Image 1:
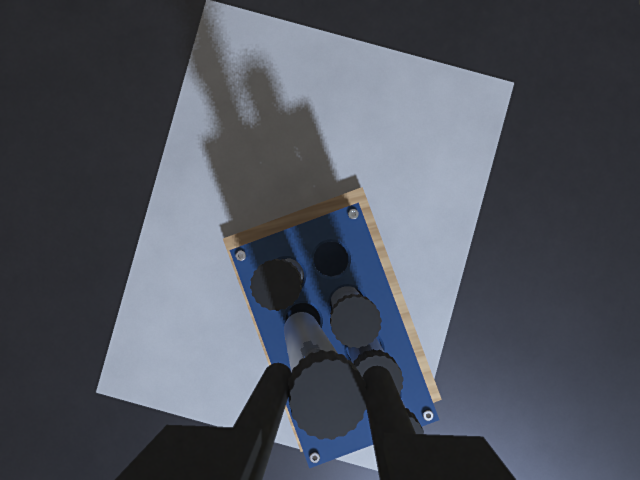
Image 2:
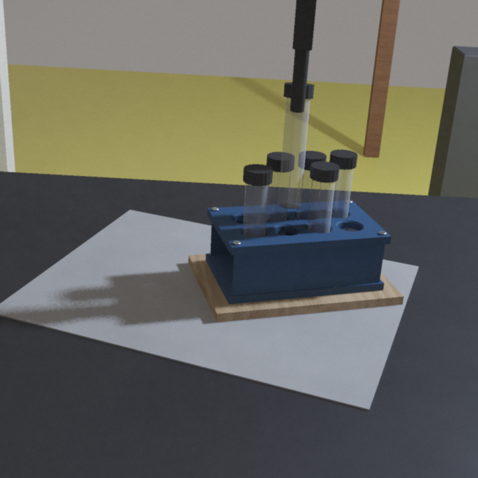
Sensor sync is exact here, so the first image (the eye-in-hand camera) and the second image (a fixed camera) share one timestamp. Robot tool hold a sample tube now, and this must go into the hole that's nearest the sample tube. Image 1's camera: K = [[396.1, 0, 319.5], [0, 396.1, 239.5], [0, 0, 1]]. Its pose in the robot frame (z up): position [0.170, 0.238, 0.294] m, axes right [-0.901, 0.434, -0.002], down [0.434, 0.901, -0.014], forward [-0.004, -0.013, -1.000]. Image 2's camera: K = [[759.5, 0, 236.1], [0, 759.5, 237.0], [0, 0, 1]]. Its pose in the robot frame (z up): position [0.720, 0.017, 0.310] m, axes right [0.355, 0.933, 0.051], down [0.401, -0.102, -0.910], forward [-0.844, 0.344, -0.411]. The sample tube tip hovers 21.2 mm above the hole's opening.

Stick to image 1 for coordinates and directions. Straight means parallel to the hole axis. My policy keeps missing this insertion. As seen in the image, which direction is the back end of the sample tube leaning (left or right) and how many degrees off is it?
Right, 7.6 degrees
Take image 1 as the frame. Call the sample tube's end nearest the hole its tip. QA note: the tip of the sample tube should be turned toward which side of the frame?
Right
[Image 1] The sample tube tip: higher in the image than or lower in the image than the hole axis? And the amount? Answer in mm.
0 mm
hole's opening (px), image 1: (302,320)
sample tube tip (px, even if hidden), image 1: (301,329)
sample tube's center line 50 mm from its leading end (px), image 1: (311,354)
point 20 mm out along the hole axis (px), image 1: (301,327)
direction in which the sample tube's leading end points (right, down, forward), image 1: [-0.13, 0.02, 0.99]
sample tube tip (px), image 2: (289,206)
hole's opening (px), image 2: (286,229)
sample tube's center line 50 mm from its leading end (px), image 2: (294,145)
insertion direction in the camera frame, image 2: [-0.05, 0.91, 0.41]
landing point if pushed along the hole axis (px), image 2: (287,229)
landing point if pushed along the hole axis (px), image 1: (302,321)
